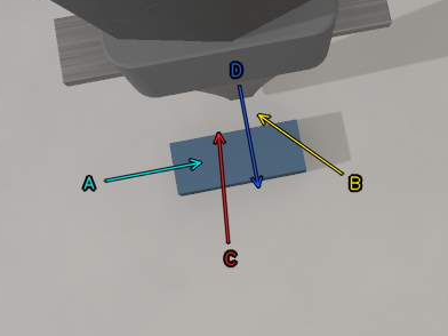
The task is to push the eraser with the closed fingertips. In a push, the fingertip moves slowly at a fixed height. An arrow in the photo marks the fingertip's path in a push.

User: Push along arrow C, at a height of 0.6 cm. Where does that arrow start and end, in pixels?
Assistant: From (228, 242) to (218, 133)

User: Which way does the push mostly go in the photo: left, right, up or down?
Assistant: up

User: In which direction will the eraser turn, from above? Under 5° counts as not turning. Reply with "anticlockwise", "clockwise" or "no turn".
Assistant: clockwise
